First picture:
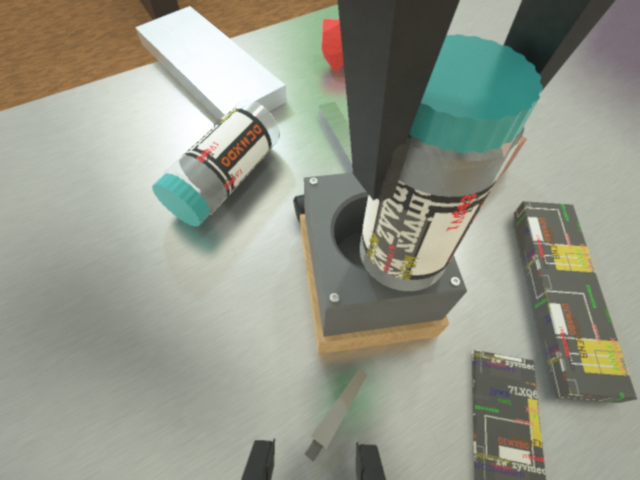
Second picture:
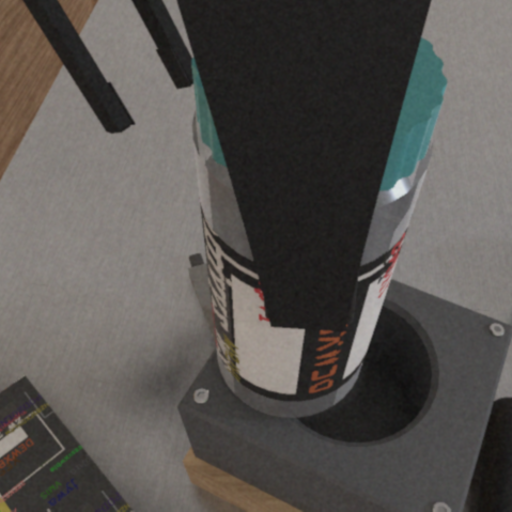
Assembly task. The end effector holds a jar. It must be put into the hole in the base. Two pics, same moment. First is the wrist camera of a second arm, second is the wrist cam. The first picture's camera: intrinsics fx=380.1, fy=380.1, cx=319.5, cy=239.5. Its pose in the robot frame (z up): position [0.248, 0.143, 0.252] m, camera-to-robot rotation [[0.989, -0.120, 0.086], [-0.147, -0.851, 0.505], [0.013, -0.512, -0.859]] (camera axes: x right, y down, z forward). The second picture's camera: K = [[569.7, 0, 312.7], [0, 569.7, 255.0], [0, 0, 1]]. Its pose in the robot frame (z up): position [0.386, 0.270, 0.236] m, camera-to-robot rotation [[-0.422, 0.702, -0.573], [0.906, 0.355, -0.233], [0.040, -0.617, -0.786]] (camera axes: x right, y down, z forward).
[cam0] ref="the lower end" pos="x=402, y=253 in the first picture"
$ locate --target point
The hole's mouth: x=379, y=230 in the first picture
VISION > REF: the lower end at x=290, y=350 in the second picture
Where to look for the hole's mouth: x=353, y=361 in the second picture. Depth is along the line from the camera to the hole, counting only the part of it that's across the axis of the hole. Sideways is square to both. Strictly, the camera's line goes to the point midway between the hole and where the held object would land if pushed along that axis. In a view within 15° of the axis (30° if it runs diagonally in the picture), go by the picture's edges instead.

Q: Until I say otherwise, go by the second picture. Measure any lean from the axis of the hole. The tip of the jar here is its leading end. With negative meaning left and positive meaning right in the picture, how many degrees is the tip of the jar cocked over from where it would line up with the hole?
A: -3°

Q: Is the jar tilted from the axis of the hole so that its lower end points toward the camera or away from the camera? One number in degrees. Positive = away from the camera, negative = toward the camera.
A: +1

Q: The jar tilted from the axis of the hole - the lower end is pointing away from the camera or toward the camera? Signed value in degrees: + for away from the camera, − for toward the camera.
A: +1
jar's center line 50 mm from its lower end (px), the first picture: x=424, y=191
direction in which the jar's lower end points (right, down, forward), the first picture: [-0.01, 0.55, 0.84]
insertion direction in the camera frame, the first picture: [-0.01, 0.51, 0.86]
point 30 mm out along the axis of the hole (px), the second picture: x=363, y=310
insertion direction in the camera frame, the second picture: [-0.04, 0.62, 0.79]
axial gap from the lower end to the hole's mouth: 4.3 mm
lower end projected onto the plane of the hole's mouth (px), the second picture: x=290, y=356
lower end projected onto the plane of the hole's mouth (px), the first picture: x=400, y=257
